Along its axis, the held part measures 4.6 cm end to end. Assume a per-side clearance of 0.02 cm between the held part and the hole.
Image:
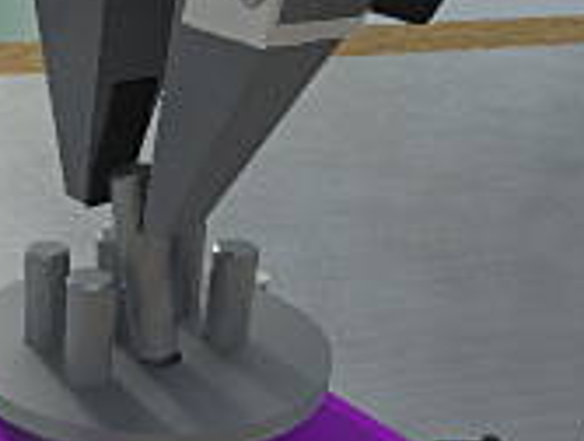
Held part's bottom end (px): (155, 352)
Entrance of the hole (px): (159, 355)
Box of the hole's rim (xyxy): [135, 345, 182, 366]
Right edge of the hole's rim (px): (182, 357)
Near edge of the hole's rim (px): (158, 366)
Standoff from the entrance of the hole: 2 mm
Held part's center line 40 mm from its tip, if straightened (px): (168, 196)
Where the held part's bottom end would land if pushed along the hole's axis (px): (155, 358)

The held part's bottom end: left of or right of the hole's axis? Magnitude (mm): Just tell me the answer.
Left, 1 mm

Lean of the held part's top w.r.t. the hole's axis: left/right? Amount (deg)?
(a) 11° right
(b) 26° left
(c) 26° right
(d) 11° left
d

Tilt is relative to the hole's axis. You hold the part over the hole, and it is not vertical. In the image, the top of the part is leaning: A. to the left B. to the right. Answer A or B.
A

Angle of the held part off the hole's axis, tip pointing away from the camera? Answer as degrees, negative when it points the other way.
-1
